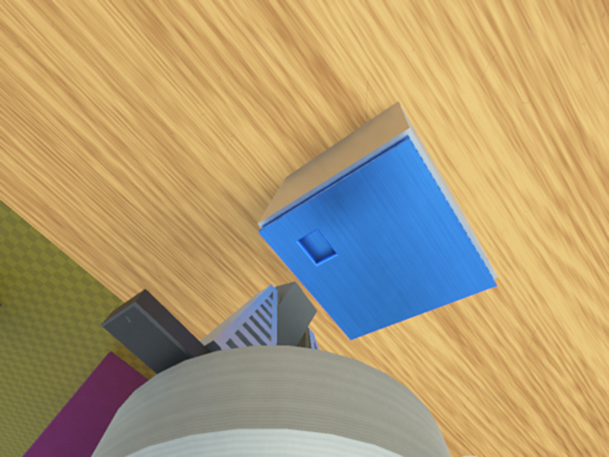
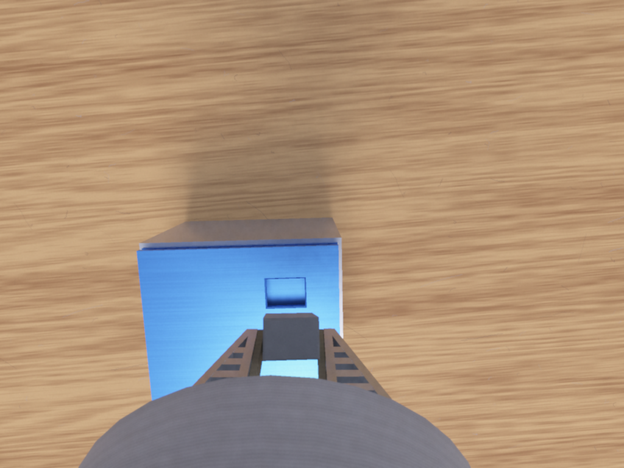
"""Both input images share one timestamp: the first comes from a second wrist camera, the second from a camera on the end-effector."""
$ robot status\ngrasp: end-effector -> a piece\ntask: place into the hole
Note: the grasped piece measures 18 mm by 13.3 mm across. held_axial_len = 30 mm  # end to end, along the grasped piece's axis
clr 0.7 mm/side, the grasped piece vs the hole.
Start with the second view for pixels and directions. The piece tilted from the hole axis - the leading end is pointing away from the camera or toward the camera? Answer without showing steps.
Away
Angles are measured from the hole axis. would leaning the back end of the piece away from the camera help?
yes
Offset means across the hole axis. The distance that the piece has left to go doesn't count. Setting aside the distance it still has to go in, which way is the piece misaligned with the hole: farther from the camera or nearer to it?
Nearer
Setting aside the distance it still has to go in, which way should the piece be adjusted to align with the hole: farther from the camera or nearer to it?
Farther
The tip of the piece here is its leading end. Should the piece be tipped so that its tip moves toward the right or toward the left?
Its tip should move toward the right.
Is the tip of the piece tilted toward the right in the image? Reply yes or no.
no
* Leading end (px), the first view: [297, 297]
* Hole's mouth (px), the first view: [316, 248]
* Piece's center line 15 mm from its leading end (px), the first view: [280, 321]
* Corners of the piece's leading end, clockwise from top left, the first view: [278, 286], [295, 281], [316, 309], [298, 312]
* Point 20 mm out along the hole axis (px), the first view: [311, 268]
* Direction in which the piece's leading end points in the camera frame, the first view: [0.45, -0.54, 0.71]
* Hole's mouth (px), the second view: [285, 293]
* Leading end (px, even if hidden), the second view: [288, 330]
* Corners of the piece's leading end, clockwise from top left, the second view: [267, 314], [310, 314], [310, 345], [267, 346]
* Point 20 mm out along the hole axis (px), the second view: [283, 306]
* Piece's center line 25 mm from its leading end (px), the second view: [290, 337]
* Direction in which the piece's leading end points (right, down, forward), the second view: [-0.08, 0.14, 0.99]
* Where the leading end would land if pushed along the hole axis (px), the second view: [293, 292]
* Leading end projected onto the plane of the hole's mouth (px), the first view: [312, 243]
